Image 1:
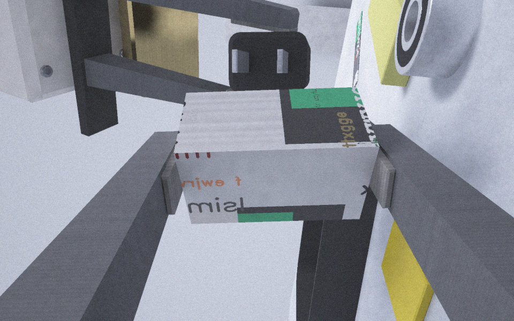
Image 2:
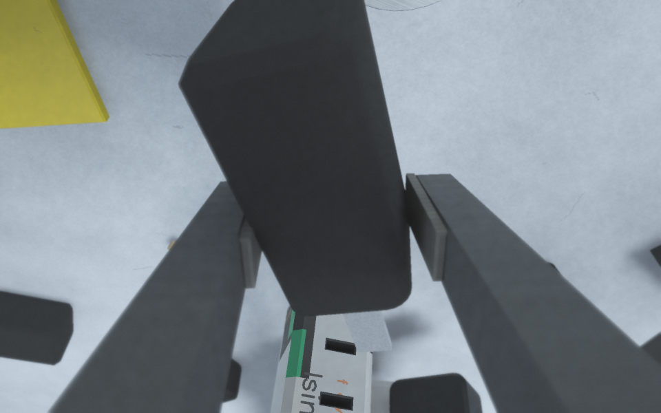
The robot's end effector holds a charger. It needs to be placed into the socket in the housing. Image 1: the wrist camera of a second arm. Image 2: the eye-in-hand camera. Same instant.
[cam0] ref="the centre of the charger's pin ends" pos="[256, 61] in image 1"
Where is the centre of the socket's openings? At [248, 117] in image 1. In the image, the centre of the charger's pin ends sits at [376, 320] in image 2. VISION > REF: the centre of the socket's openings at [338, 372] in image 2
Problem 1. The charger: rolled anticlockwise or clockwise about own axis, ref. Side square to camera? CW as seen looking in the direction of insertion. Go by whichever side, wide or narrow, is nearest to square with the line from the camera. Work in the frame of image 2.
clockwise
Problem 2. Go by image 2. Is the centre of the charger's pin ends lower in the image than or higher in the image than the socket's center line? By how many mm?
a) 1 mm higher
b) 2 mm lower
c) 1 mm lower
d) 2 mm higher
d
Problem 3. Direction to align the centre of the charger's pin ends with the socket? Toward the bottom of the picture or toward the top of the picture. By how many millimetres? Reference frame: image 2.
down, 2 mm
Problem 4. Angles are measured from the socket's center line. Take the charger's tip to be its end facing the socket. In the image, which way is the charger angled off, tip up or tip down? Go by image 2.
Tip down
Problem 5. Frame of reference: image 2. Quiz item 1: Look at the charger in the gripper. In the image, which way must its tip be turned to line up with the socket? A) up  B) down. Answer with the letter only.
A
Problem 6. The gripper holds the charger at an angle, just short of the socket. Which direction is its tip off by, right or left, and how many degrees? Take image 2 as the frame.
Right, 29 degrees
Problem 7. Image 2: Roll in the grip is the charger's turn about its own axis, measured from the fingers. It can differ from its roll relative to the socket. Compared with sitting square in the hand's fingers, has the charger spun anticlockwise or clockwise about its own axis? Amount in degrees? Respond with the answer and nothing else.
clockwise, 8°
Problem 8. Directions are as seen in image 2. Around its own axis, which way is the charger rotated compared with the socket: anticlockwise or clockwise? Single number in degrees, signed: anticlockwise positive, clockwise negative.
0
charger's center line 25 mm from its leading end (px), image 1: [269, 63]
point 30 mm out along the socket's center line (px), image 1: [247, 53]
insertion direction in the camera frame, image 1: [0.01, 0.69, -0.72]
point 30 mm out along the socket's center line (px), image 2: [382, 320]
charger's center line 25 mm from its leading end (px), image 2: [345, 229]
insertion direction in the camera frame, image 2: [-0.25, 0.59, 0.77]
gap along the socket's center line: 25 mm
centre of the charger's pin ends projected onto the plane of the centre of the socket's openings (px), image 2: [341, 362]
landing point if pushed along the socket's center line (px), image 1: [258, 115]
